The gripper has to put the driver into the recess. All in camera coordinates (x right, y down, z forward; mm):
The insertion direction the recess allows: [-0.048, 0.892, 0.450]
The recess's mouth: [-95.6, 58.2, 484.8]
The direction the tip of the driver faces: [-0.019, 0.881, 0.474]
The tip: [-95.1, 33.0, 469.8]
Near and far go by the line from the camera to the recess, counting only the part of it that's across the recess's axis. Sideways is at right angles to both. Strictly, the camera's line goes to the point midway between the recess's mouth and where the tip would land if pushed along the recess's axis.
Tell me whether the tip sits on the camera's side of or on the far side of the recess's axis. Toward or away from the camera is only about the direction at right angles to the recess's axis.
Camera's side
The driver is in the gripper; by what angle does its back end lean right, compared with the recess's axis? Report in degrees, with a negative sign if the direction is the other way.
-2
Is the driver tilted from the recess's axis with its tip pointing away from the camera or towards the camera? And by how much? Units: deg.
Away, 1 degree
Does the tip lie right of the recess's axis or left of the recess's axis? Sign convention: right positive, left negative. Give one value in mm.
-1.3
